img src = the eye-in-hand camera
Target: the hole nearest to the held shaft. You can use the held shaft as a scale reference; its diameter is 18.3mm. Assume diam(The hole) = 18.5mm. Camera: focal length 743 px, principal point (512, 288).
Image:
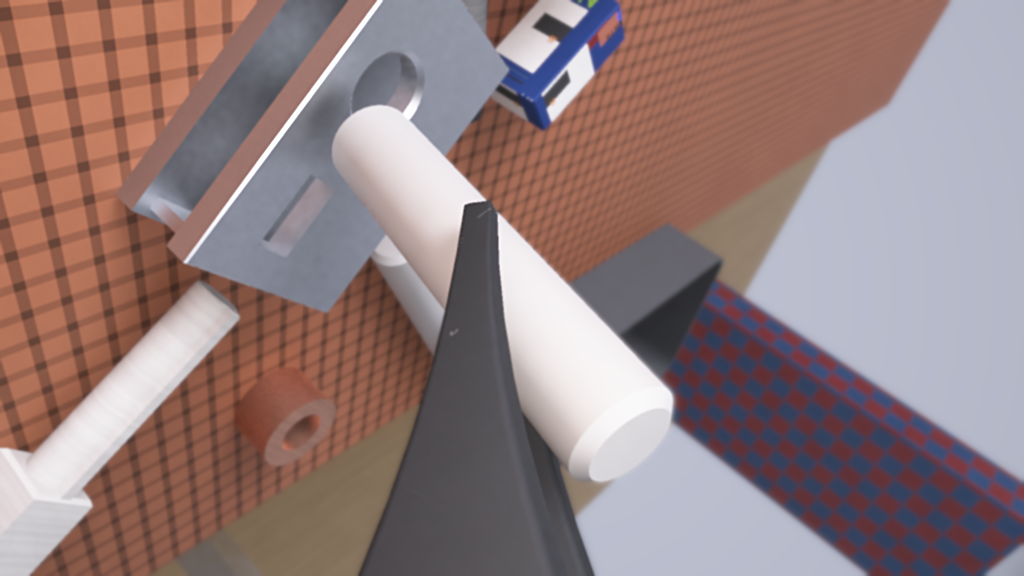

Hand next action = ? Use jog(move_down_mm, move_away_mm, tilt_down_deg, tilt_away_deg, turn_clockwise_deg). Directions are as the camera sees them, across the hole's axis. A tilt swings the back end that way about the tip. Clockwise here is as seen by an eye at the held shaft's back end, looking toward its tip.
jog(-10.4, 3.6, -7, 15, 0)

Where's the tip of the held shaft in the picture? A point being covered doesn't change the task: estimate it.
(369, 141)

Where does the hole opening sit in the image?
(388, 95)

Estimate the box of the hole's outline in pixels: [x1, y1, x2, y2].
[355, 55, 420, 133]

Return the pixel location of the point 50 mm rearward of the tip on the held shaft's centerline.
(488, 279)

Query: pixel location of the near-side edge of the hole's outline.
(365, 77)

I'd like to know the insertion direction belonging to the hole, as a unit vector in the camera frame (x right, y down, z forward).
[-0.72, -0.56, 0.41]

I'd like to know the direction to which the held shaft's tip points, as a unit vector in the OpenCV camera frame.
[-0.52, -0.59, 0.61]

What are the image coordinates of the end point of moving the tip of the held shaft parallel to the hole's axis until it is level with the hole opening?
(352, 128)

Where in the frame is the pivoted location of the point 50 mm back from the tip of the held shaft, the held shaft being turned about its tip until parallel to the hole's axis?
(543, 270)

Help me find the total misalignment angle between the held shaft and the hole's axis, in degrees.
16 degrees
